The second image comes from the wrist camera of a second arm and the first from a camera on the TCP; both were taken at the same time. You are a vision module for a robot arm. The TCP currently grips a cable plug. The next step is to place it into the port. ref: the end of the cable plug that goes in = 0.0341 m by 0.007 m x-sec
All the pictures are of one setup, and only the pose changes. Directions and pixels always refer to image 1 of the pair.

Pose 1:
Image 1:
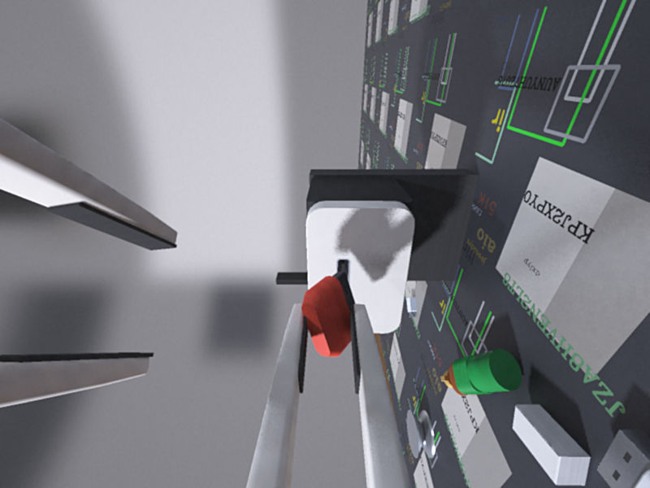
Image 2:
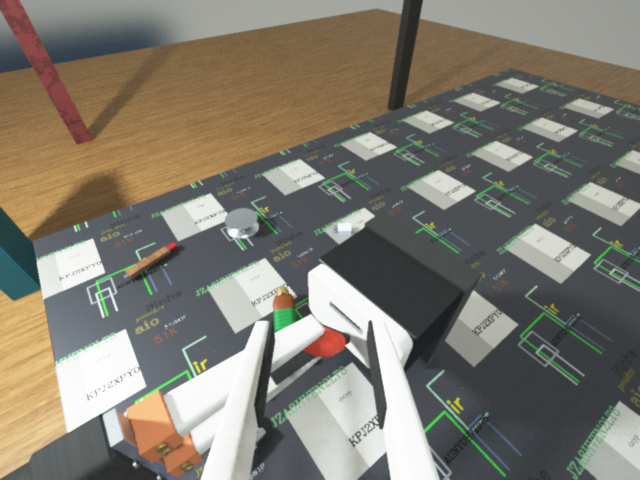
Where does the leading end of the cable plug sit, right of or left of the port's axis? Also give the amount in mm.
Right, 3 mm
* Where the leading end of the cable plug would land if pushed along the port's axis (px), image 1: (347, 282)

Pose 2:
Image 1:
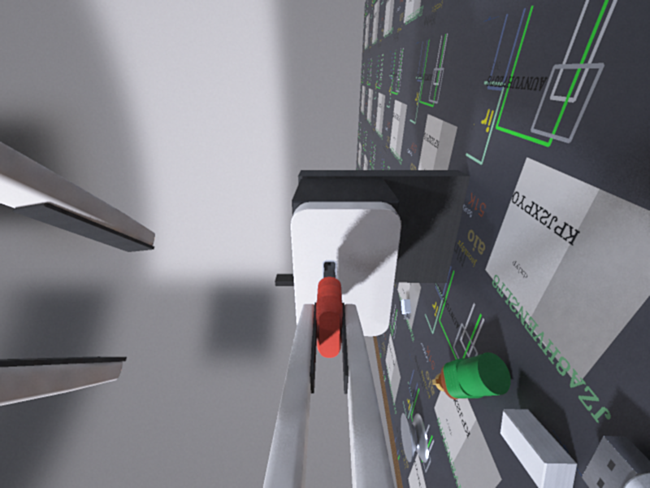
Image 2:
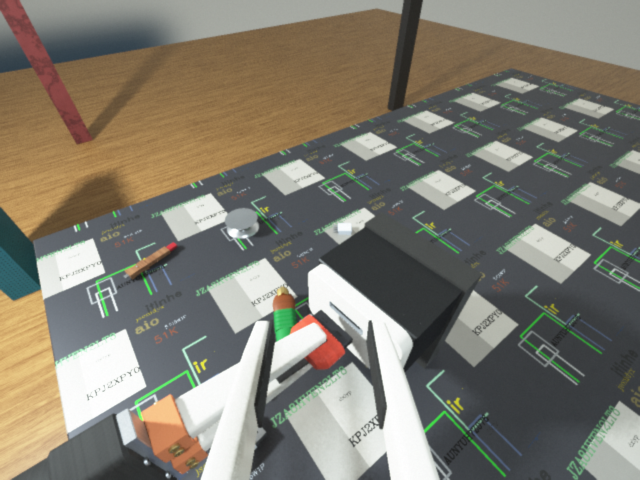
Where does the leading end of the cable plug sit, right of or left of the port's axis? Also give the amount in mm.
0 mm
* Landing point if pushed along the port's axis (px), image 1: (329, 285)

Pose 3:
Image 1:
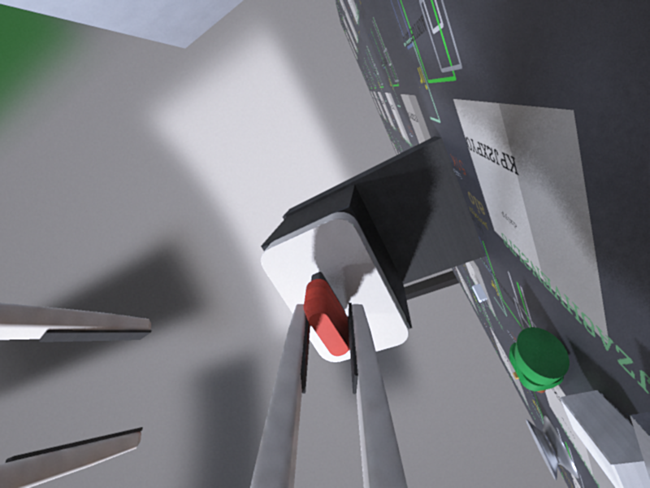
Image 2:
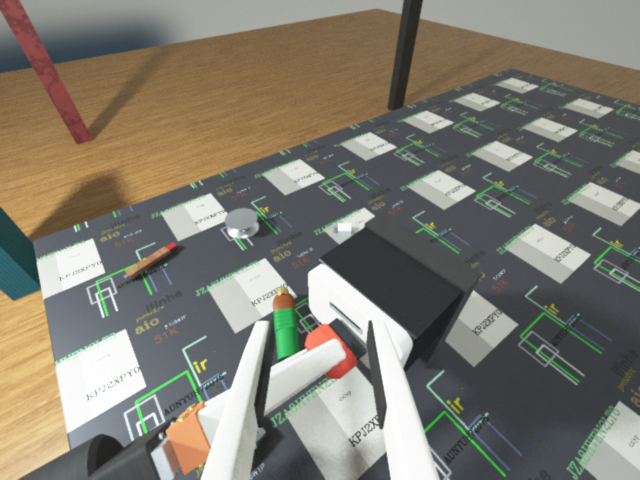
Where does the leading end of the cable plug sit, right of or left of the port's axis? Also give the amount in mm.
0 mm
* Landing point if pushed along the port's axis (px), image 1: (329, 291)

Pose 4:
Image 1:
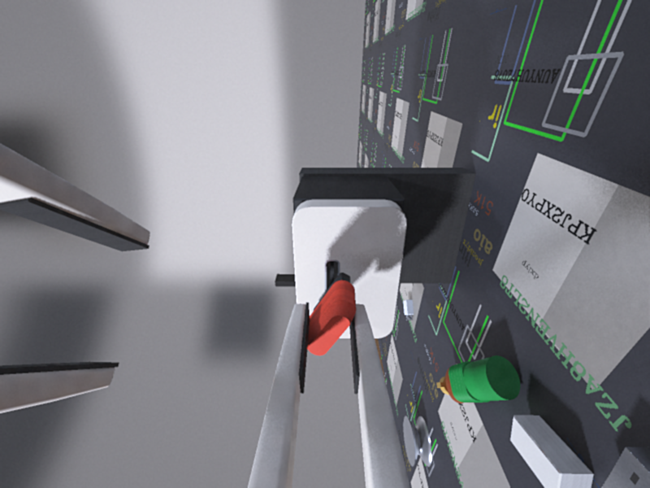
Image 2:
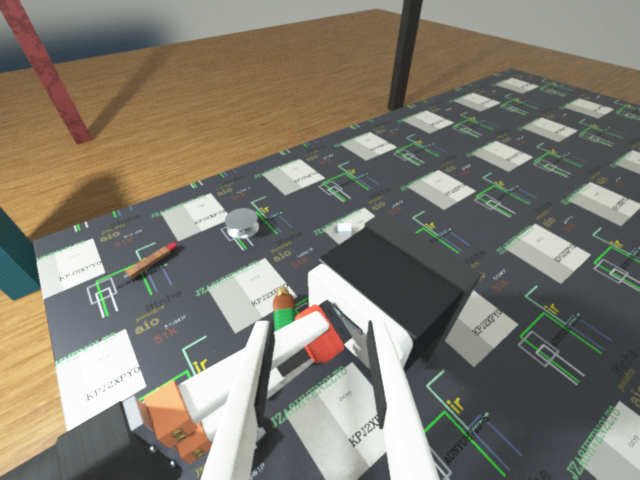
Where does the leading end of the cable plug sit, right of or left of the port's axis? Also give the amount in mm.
Left, 1 mm
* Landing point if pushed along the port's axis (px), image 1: (331, 289)

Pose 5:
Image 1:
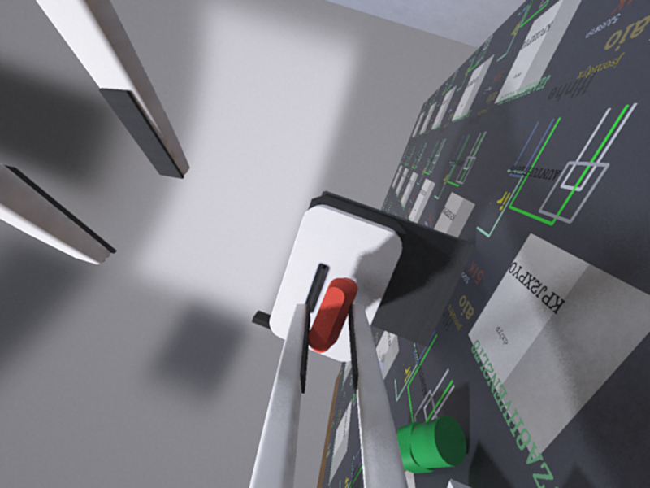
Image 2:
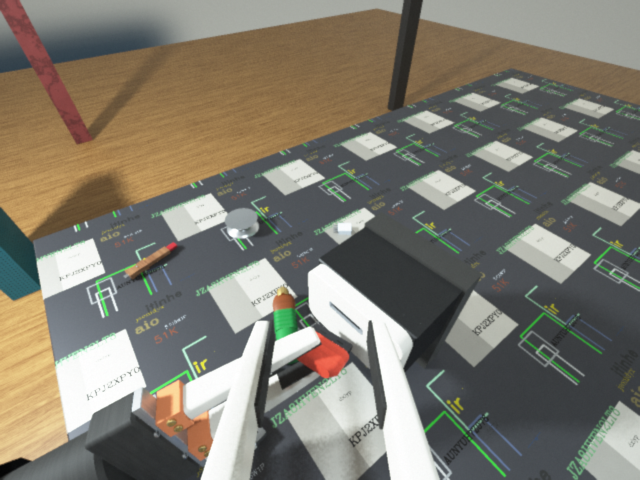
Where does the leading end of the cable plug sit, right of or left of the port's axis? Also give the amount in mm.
Right, 19 mm
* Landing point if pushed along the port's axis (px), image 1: (343, 301)

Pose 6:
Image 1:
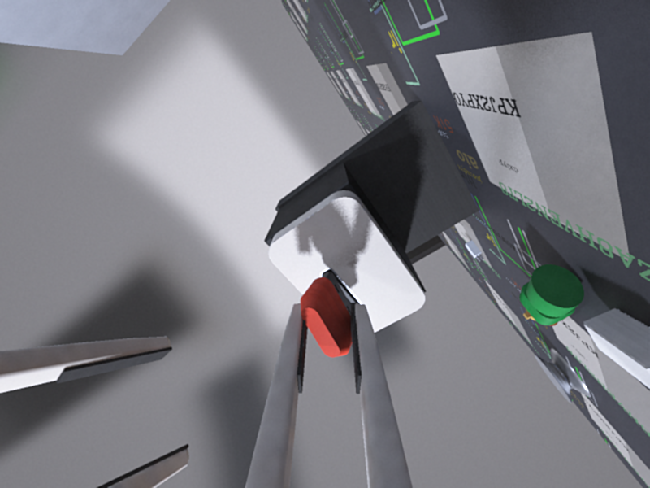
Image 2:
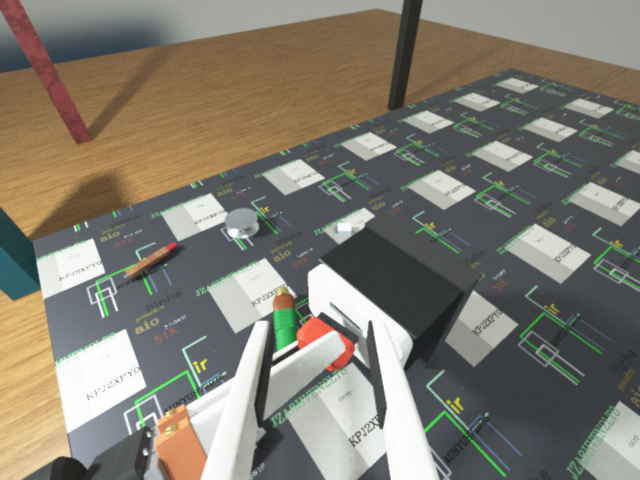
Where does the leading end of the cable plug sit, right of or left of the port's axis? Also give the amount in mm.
Left, 1 mm
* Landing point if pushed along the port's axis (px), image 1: (339, 287)
